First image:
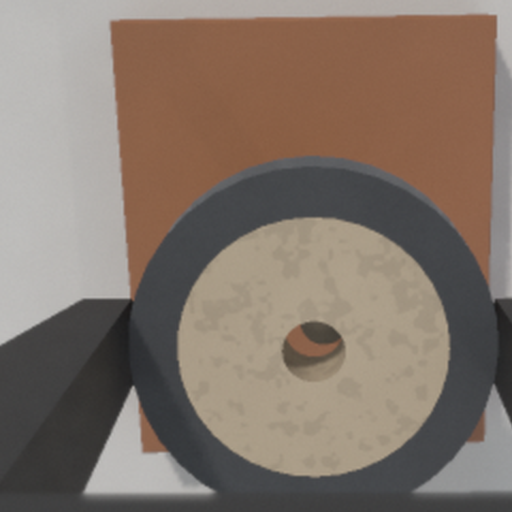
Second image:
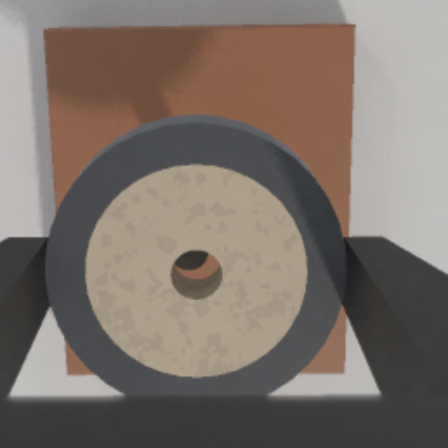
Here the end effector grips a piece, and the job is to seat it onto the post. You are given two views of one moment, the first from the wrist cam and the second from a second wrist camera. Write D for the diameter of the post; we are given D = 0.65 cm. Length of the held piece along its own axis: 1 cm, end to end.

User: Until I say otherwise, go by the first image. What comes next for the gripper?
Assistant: Shift the piece 1.4 mm right. Then guide it straight on.
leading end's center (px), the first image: [314, 328]
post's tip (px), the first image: [324, 321]
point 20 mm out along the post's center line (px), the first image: [330, 370]
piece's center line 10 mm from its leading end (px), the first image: [313, 351]
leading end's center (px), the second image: [196, 256]
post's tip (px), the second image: [188, 251]
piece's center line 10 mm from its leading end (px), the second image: [196, 274]
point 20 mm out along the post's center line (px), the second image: [182, 289]
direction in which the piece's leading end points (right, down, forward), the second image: [-0.02, -0.30, 0.95]
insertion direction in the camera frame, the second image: [0.02, -0.29, 0.96]
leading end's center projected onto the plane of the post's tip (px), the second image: [197, 251]
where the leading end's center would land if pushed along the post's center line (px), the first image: [313, 322]

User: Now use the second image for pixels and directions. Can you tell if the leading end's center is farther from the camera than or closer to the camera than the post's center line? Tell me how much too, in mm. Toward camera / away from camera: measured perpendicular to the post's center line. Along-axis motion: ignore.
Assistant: closer, 0.3 mm

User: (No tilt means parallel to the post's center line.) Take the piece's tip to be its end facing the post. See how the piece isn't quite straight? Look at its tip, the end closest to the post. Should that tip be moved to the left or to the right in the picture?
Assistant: Right

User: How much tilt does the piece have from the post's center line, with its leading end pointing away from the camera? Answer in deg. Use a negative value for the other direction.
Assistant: 0.1
